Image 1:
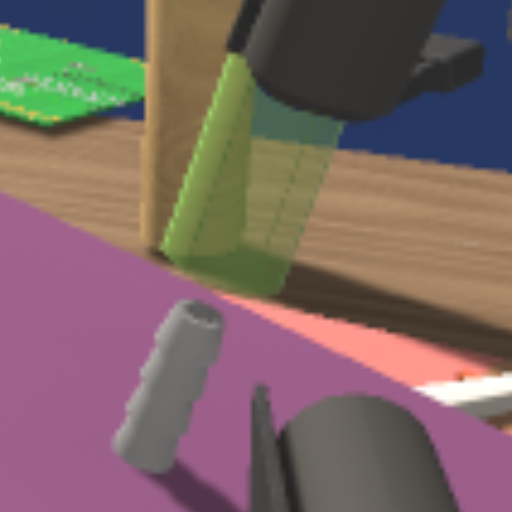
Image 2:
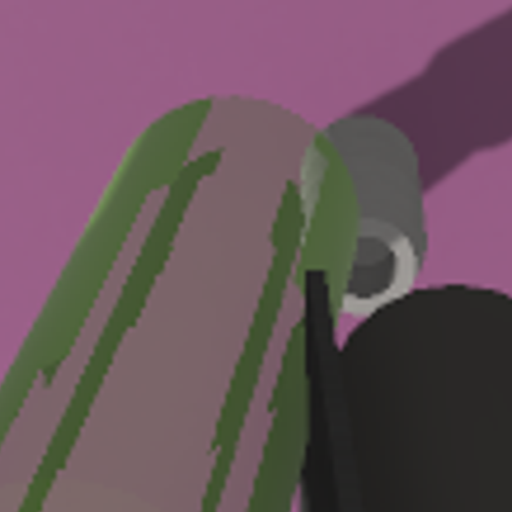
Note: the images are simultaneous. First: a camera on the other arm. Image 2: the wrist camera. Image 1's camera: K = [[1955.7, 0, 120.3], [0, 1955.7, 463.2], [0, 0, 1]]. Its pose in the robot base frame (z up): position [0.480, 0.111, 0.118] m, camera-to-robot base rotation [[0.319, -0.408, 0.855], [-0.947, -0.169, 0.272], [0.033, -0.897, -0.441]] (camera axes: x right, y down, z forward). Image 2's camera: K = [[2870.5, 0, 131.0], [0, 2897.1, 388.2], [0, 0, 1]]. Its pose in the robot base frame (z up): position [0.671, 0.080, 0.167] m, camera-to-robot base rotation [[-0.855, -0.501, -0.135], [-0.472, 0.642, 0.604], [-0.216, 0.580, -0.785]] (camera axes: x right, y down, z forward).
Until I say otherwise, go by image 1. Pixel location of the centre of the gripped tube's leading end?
(221, 268)
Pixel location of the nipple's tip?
(200, 313)
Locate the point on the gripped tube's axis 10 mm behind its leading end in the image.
(255, 173)
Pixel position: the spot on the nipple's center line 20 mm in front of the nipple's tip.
(279, 123)
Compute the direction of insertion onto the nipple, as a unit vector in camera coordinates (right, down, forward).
[-0.33, 0.80, 0.50]
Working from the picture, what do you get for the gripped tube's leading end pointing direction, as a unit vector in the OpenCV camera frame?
[-0.30, 0.85, 0.43]
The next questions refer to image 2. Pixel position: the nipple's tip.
(364, 267)
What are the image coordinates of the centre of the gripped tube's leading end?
(234, 217)
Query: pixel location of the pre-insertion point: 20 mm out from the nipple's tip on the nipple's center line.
(372, 415)
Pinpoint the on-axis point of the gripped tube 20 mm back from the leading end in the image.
(178, 360)
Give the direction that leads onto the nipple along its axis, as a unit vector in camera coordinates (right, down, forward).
[0.06, -0.35, 0.93]
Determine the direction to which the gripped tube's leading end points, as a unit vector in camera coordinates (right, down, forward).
[0.15, -0.35, 0.92]
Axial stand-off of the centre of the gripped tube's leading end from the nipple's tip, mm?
2 mm
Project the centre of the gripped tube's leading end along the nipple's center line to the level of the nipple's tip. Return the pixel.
(235, 205)
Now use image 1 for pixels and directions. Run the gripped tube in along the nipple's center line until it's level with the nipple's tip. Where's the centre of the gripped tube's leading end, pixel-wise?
(214, 284)
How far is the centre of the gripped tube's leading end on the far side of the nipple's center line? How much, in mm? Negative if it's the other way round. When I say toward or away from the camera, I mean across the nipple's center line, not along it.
7
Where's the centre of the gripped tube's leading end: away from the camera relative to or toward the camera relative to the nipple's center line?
away
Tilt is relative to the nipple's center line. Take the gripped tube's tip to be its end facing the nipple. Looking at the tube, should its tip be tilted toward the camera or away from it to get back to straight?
away
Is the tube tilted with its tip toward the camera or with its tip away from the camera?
It's tilted 5° with its tip toward the camera.
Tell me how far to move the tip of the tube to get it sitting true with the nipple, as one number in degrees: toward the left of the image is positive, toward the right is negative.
2°
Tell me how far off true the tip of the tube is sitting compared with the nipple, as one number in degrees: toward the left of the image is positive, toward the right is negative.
-2°
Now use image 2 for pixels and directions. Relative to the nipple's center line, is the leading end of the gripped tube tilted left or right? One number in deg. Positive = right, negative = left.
5
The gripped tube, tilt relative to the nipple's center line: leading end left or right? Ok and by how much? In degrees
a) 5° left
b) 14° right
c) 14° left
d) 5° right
d
